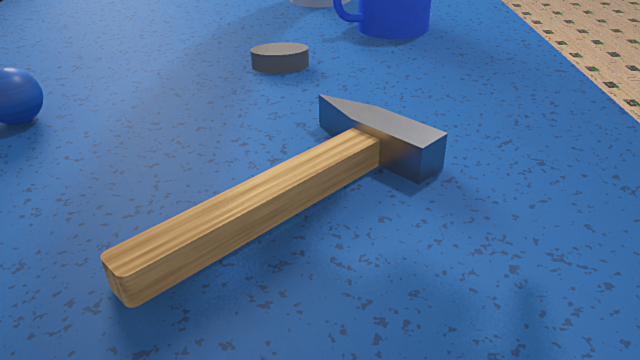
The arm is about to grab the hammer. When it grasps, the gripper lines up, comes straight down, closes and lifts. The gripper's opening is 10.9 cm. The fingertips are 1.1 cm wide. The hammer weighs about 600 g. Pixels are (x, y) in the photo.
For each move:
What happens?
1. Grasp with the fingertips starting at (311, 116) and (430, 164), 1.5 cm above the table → It's held firmly, and lifts cleanly.
